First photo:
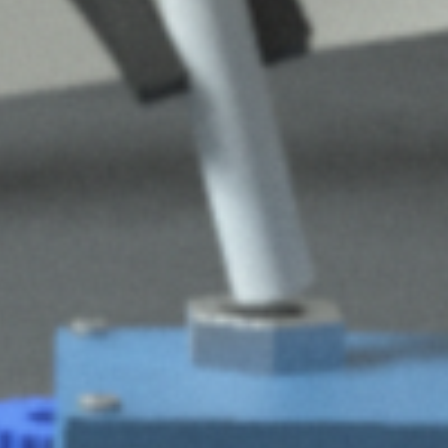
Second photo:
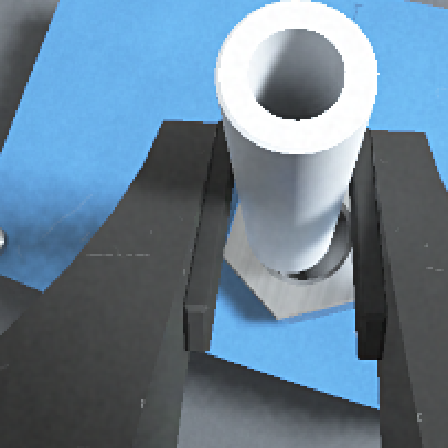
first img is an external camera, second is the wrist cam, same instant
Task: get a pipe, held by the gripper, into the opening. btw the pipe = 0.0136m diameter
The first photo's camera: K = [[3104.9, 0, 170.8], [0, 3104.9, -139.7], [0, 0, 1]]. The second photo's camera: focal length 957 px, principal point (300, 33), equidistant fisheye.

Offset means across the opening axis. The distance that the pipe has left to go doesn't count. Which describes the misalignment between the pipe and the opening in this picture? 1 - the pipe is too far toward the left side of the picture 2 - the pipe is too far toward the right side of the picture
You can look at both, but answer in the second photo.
1

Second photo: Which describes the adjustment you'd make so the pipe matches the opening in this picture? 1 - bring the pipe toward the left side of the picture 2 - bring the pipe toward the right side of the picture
2

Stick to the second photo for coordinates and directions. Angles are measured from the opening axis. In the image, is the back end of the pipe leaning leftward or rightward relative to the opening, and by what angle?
Rightward, 16°
